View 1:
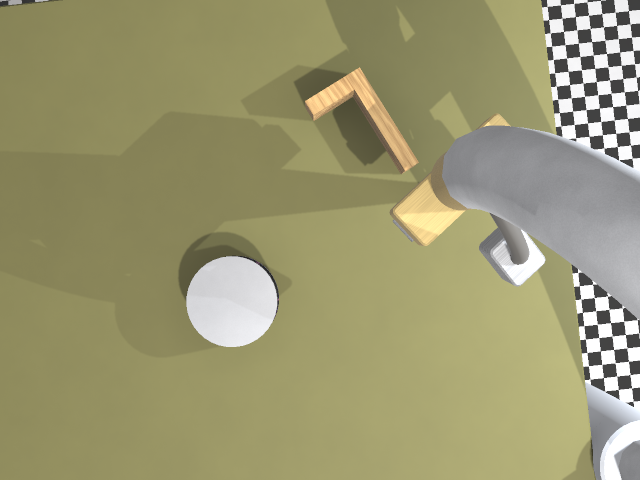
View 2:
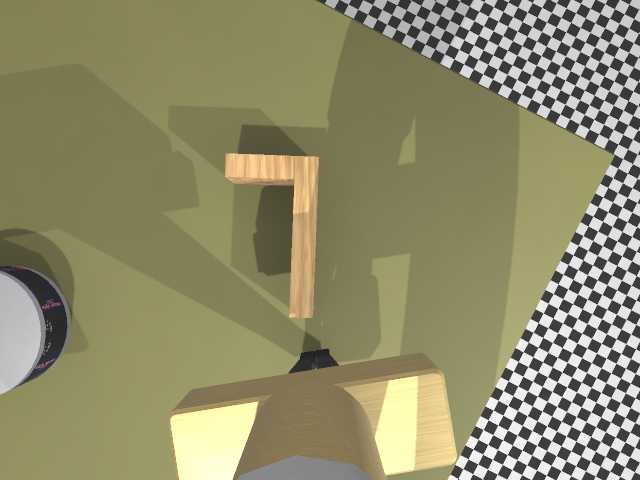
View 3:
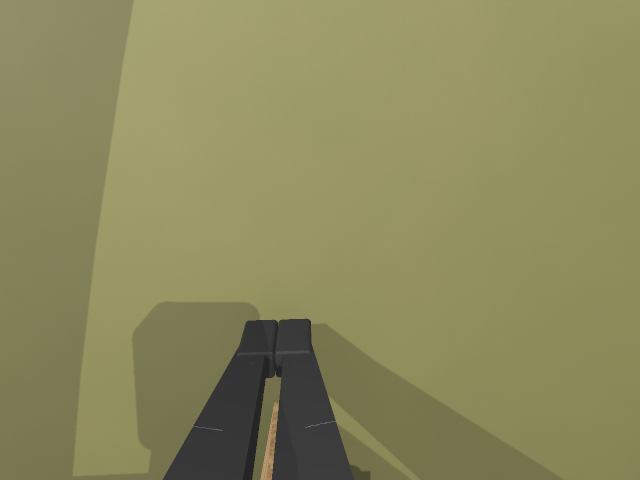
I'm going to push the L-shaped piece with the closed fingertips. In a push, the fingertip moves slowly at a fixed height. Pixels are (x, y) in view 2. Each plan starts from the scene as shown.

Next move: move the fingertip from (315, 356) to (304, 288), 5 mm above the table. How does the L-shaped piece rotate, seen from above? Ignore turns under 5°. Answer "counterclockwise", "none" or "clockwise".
none

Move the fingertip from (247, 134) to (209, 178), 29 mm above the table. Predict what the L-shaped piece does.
It slides, and turns counterclockwise by about 20° (seen from above).

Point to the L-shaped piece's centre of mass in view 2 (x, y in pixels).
(292, 217)

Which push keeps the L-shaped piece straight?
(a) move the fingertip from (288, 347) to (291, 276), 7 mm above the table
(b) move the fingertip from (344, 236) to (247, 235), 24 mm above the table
(a)

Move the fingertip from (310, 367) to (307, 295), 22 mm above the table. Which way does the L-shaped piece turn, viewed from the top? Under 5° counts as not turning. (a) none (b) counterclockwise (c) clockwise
a

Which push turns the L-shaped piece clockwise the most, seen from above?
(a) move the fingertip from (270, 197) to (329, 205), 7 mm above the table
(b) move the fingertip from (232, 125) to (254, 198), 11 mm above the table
(a)
